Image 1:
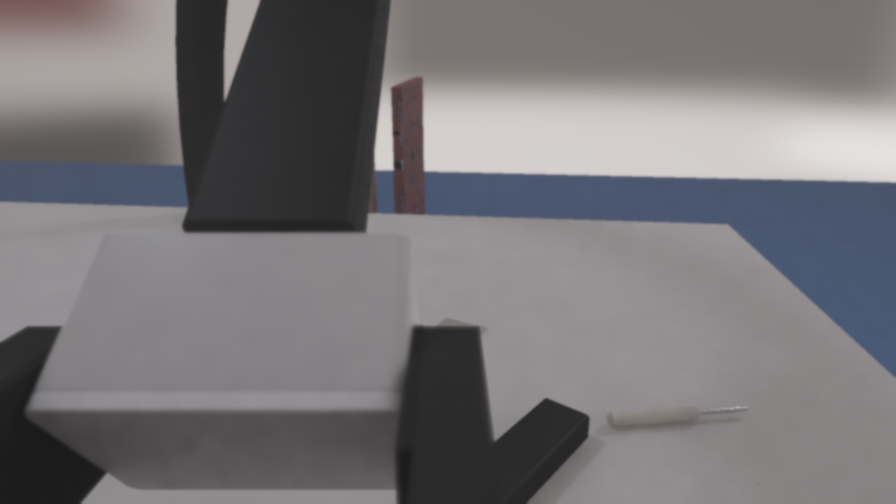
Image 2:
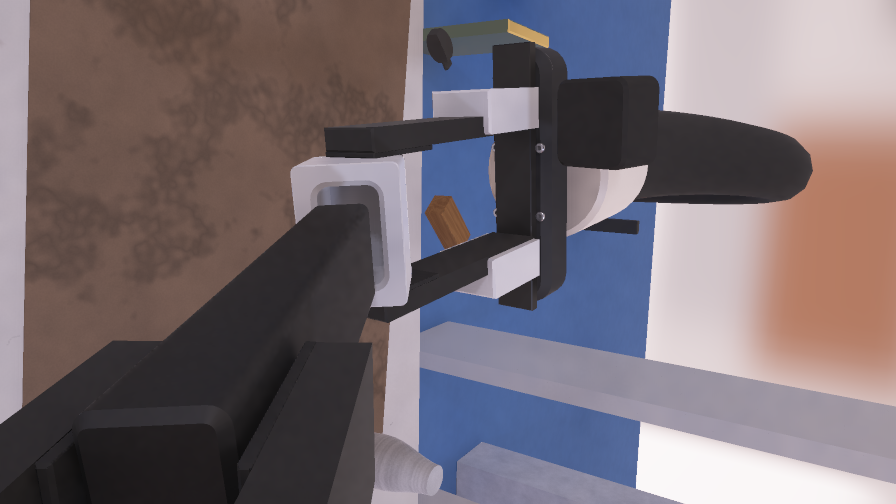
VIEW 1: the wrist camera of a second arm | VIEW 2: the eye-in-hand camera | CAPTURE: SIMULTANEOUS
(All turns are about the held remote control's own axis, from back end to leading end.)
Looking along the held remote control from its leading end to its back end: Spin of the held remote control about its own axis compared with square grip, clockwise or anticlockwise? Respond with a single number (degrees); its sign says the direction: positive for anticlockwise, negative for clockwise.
-3

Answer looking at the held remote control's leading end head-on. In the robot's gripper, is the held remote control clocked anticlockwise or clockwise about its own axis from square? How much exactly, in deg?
3° clockwise

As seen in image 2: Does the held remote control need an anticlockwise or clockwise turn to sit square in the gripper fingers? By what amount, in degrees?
3° clockwise

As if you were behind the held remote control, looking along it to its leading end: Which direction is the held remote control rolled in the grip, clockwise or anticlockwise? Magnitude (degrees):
3° anticlockwise
